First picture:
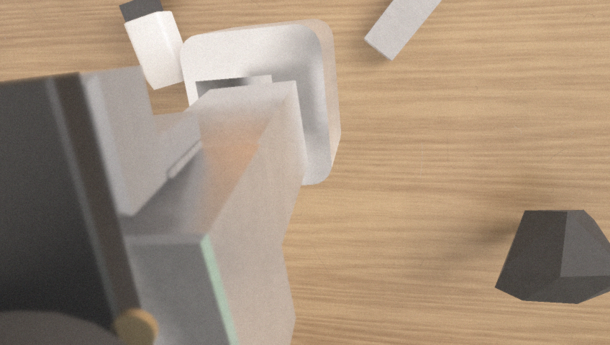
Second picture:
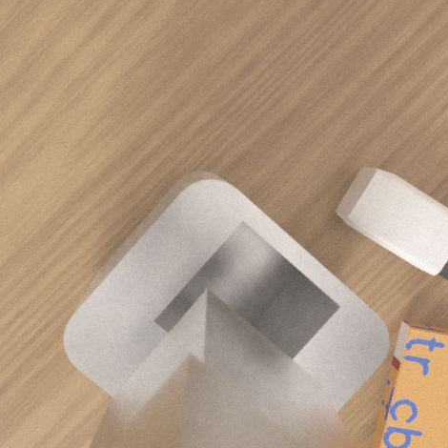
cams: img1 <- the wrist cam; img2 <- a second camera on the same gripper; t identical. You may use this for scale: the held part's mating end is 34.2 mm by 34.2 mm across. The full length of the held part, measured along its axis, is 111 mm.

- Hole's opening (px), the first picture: (238, 117)
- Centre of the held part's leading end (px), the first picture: (260, 126)
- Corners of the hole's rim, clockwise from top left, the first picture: (195, 81), (271, 74), (281, 151), (209, 155)
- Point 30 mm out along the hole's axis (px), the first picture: (215, 136)
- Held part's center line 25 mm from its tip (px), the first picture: (243, 152)
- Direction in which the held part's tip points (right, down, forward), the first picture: [0.15, -0.45, 0.88]
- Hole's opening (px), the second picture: (248, 313)
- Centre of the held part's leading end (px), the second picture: (215, 392)
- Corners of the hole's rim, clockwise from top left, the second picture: (243, 220), (340, 306), (252, 403), (153, 321)
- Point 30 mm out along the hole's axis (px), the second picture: (266, 355)
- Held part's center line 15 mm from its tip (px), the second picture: (216, 420)
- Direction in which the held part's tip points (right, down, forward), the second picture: [0.00, -0.07, 1.00]
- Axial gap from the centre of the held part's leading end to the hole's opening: 21.1 mm
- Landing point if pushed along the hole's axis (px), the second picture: (209, 358)
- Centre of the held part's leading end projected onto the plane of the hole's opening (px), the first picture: (272, 113)
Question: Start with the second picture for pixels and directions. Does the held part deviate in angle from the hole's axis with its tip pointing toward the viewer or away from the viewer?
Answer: Away
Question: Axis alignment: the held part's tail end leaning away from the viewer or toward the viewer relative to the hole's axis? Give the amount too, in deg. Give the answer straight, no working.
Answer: Toward, 4°
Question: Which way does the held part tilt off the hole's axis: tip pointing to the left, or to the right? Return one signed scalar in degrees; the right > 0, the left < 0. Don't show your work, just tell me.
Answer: 3
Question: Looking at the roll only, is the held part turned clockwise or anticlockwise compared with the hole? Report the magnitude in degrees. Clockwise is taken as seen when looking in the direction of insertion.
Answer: Anticlockwise, 1°
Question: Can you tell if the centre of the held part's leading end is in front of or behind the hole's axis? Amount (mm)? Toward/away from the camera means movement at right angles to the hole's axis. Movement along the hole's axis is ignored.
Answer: Behind, 8.7 mm
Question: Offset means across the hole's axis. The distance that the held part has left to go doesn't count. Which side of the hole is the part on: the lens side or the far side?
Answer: the far side
